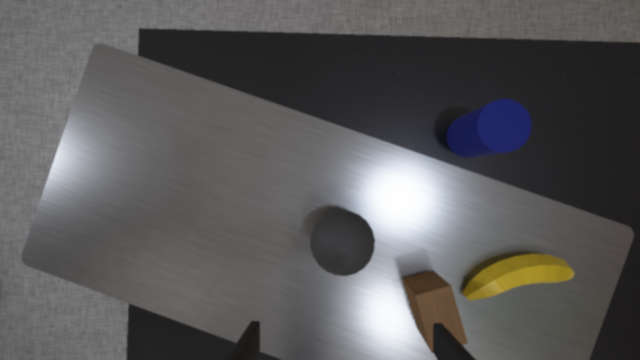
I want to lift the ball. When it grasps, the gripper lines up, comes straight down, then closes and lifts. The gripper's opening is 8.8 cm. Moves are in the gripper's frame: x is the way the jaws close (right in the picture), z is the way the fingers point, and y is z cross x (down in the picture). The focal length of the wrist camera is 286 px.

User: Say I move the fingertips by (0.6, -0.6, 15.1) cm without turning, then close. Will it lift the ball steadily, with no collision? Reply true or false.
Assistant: true

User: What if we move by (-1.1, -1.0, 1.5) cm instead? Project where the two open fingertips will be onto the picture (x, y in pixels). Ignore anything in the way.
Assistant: (246, 304) and (403, 306)

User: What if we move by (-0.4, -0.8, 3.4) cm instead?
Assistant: (265, 293) and (405, 295)

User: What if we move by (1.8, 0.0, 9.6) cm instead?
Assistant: (307, 274) and (411, 275)
